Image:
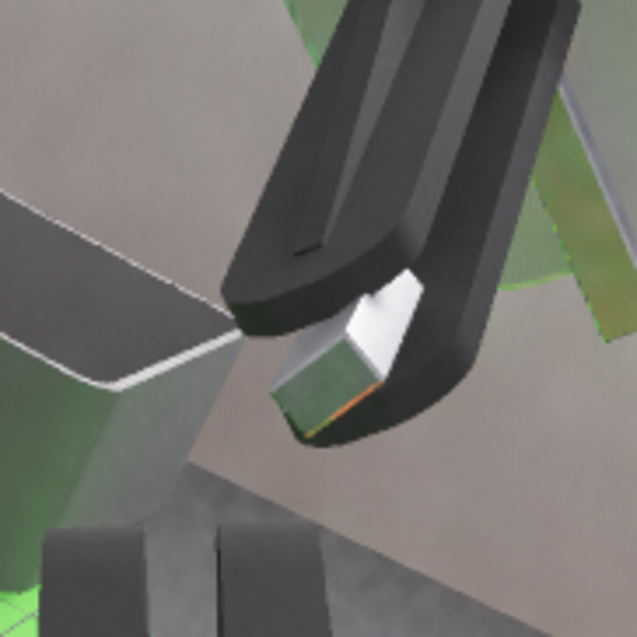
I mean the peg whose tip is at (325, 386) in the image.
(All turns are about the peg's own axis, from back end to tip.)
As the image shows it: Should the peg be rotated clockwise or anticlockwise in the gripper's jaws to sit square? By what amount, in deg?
Clockwise, 15°
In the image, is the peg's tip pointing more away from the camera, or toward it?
Toward
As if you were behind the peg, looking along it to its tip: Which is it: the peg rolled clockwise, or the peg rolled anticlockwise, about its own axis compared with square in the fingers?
Clockwise
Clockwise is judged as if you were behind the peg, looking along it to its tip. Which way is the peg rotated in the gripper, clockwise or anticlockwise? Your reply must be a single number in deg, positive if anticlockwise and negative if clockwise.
-15
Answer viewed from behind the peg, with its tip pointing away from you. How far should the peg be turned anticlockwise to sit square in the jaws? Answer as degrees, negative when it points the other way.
15
